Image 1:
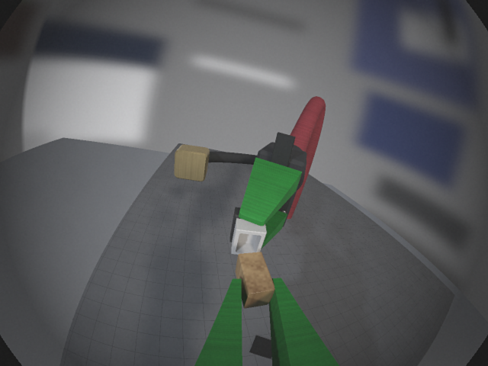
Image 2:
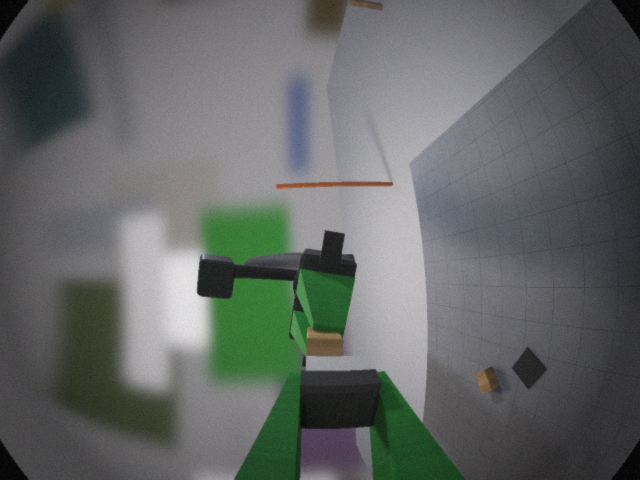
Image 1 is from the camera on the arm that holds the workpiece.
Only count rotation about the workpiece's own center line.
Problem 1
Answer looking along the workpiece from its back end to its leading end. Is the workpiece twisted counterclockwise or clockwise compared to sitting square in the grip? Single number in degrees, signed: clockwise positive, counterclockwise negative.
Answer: 6
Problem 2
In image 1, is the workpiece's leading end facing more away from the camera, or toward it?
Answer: away
